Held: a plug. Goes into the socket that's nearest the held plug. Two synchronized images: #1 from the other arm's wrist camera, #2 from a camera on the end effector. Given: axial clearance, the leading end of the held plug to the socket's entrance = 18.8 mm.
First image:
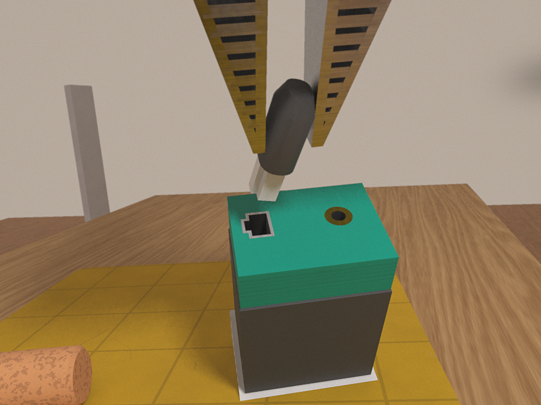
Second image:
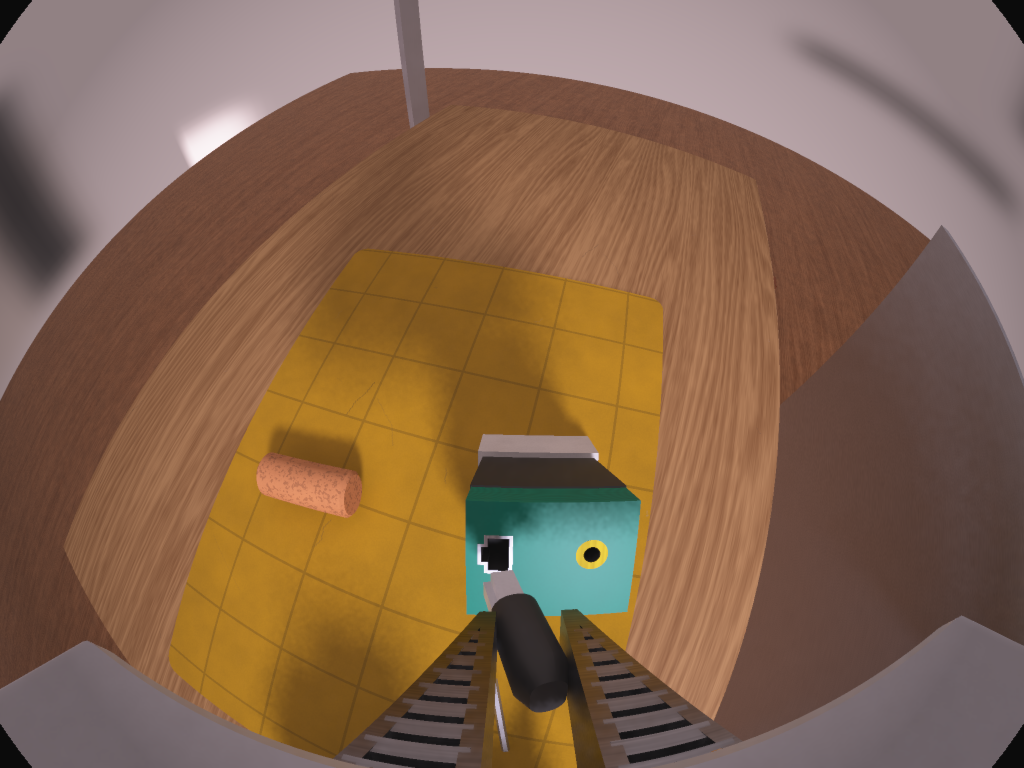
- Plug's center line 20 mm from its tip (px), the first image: (278, 148)
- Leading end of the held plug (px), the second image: (501, 586)

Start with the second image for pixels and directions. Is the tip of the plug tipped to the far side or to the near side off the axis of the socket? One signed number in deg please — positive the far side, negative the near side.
-6

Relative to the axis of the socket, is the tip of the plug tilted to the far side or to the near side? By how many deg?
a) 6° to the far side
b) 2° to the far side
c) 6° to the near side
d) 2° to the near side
c

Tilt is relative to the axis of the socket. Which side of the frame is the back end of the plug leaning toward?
Right

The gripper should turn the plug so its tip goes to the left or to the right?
So the tip goes to the right.
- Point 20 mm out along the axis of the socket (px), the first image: (258, 184)
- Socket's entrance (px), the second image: (498, 555)
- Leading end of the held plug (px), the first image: (263, 189)
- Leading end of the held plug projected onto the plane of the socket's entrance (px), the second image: (503, 559)
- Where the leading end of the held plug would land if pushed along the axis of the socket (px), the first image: (264, 227)
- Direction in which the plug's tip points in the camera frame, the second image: [-0.24, -0.11, 0.96]

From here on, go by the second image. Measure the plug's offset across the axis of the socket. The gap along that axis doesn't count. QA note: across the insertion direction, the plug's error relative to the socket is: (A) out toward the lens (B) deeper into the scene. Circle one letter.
B

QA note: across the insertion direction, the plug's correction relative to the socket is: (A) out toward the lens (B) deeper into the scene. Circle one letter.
A
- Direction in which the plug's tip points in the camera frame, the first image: [-0.26, 0.69, 0.68]
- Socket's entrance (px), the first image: (259, 224)

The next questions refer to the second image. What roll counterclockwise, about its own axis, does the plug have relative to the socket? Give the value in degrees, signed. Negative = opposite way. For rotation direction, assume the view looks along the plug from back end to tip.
2
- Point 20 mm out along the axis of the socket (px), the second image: (495, 582)
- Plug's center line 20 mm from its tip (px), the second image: (518, 629)
